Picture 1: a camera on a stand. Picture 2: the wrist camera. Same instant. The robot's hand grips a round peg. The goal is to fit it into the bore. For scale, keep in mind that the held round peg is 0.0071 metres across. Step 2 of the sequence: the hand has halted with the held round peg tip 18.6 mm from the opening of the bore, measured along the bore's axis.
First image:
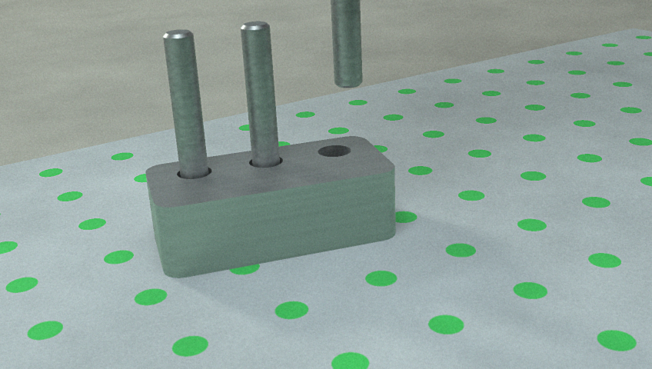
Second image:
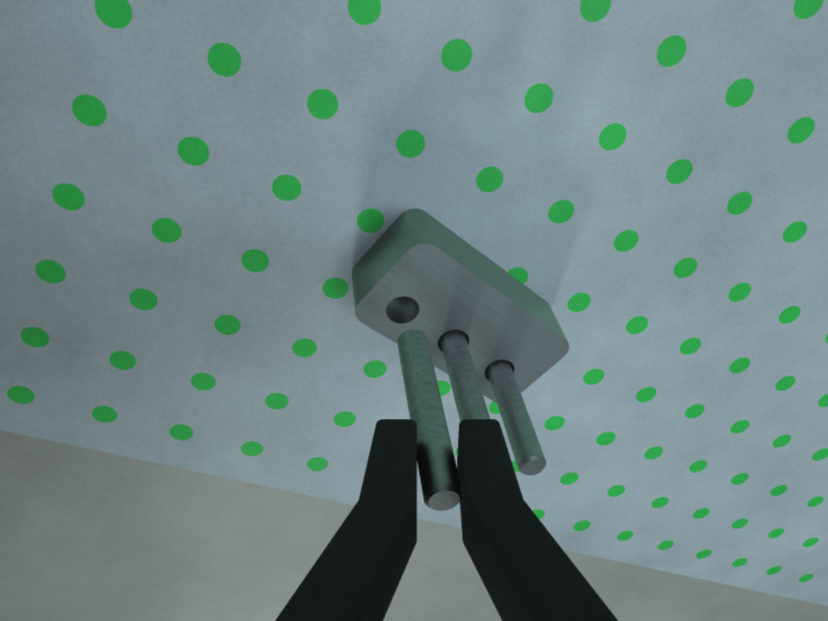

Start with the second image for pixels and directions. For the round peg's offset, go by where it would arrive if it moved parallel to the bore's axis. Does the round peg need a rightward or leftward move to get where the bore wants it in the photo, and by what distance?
Leftward, 0.9 mm
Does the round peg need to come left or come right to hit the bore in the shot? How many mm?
Left, 0.9 mm
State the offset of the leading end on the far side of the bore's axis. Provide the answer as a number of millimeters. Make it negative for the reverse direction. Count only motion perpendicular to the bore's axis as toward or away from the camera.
-5.1
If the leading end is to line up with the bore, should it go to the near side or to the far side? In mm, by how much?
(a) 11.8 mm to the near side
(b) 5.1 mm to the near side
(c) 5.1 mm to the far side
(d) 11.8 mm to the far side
c
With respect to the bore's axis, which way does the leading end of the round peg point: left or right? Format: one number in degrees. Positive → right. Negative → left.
0
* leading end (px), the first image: (348, 84)
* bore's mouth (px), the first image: (334, 150)
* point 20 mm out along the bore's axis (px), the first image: (331, 77)
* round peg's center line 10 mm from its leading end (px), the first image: (347, 45)
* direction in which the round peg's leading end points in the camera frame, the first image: [0.05, 0.92, 0.38]
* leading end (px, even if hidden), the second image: (411, 339)
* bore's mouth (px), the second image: (402, 310)
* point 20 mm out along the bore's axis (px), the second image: (412, 359)
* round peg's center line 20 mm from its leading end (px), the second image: (423, 398)
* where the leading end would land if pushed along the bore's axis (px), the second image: (403, 294)
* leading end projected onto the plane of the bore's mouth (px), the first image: (351, 154)
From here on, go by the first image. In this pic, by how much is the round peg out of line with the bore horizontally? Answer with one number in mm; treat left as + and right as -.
-4.3 mm
